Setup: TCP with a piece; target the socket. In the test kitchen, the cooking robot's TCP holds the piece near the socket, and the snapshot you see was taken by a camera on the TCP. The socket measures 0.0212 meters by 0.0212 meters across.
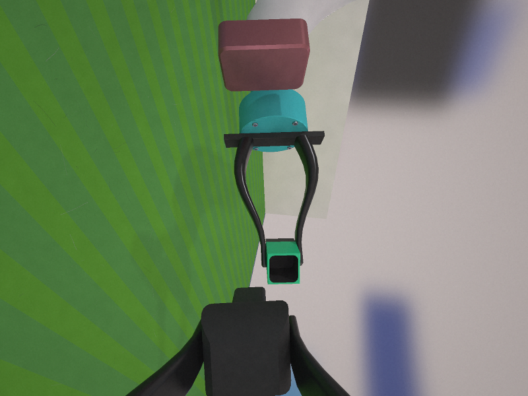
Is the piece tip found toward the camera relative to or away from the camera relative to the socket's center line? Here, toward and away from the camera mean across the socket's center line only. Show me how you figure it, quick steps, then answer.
Tip at (250, 301), socket at (283, 269)
Gap along the axis ≈ 33.3 mm
Pushed straight in, it lands at (251, 276)
Its miss has a component of 4.2 px away from the camera
Scale that way ≈ 1.28 px/mm
Offset = 4.2 / 1.28 = 3.3 mm
Answer: away

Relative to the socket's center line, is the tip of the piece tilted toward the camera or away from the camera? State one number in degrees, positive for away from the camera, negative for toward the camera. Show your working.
If it were straight, the piece would be seen about 31° from end-on
It's seen about 26° from end-on
Its rear end leans 31 - 26 = 5° toward the camera, so its tip points away from the camera
Answer: +5

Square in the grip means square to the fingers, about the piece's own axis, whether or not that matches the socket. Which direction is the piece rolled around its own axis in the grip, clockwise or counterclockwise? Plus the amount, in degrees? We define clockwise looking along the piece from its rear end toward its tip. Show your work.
Across its tip, its midline runs from (235, 302) to (265, 300)
Square in the fingers, that would run from (235, 301) to (265, 301)
So it's rolled about 2° counterclockwise
Answer: counterclockwise, 2°

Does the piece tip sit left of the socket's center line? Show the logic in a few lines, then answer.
Tip at (250, 301), socket at (283, 269)
Gap along the axis ≈ 33.3 mm
Pushed straight in, it lands at (251, 276)
Its miss has a component of 32.5 px left
Scale that way ≈ 1.37 px/mm
Offset = 32.5 / 1.37 = 23.7 mm
Answer: yes

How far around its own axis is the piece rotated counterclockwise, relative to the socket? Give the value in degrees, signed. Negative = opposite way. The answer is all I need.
+1

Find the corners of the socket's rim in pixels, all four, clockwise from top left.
(269, 255), (298, 255), (298, 282), (269, 283)

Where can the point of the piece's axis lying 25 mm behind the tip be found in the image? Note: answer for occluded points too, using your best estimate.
(248, 324)

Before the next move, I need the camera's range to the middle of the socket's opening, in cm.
19.5 cm

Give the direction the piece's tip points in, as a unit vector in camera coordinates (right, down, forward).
[-0.02, -0.07, 1.00]

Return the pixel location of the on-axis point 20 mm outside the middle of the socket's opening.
(286, 282)
